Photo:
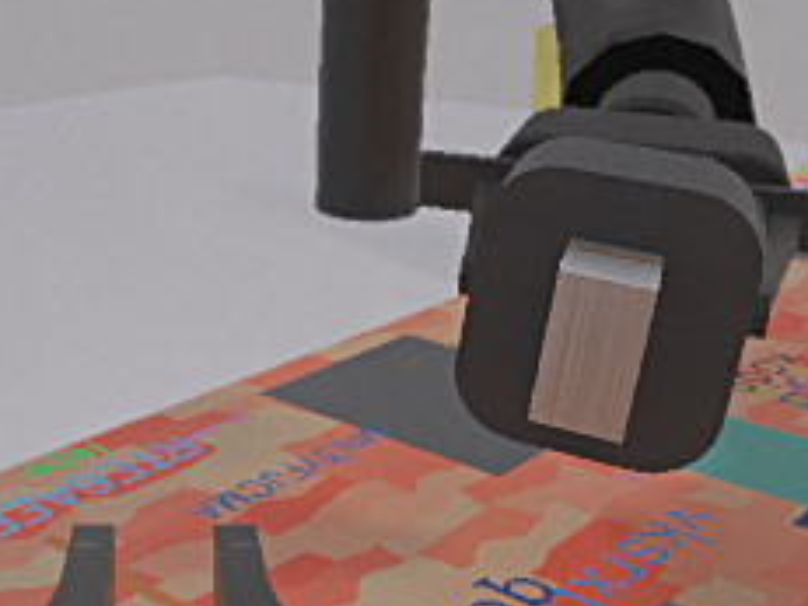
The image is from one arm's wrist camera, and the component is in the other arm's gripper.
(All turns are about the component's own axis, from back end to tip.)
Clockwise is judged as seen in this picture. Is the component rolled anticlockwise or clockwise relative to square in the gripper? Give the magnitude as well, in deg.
Clockwise, 4.5°

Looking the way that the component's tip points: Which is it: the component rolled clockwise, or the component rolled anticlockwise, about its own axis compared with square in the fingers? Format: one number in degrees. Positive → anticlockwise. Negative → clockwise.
4.5
